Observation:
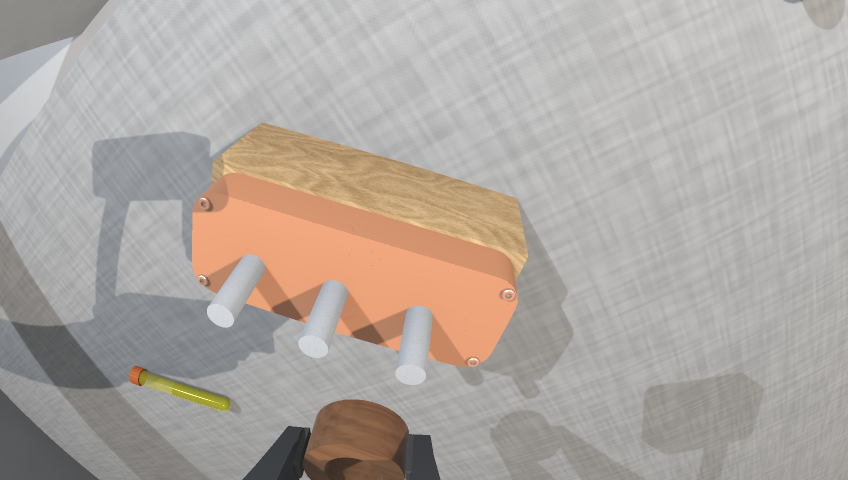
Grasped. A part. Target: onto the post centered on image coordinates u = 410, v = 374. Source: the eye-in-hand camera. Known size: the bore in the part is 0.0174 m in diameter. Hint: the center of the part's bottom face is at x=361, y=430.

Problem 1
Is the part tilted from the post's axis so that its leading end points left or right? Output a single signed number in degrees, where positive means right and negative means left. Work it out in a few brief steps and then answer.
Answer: Leading end at x=361, y=430
10 mm back along its center line: x=356, y=455
If it were straight, that would be at x=356, y=455
The difference has a component of 0.6 px right
At about 3.32 px/mm, that's 0.6 / 3.32 = 0.2 mm
Its back end leans asin(0.2 / 10) = 1° that way, so its leading end points left
Answer: -1
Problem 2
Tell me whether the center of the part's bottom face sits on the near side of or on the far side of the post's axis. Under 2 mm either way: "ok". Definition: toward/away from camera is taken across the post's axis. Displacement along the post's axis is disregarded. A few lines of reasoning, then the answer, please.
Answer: Leading end at x=361, y=430, post at x=410, y=374
Gap along the axis ≈ 19.7 mm
Pushed straight on, it lands at x=372, y=384
Its miss has a component of 16.8 px to the far side
Scale that way ≈ 1.91 px/mm
Offset = 16.8 / 1.91 = 8.8 mm
Answer: far side
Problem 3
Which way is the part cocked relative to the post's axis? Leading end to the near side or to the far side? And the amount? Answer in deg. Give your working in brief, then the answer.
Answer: Leading end at x=361, y=430
10 mm back along its center line: x=356, y=455
If it were straight, that would be at x=356, y=455
The difference has a component of 0.9 px to the near side
At about 1.66 px/mm, that's 0.9 / 1.66 = 0.5 mm
Its back end leans asin(0.5 / 10) = 3° that way, so its leading end points to the far side
Answer: 3 degrees to the far side
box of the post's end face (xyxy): [395, 364, 426, 385]
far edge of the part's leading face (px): x=358, y=456
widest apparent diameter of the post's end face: 31 px
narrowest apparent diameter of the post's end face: 20 px
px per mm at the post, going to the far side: 2.0
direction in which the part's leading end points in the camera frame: [0.07, -0.46, 0.89]
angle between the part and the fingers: 7 degrees
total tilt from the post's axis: 3 degrees
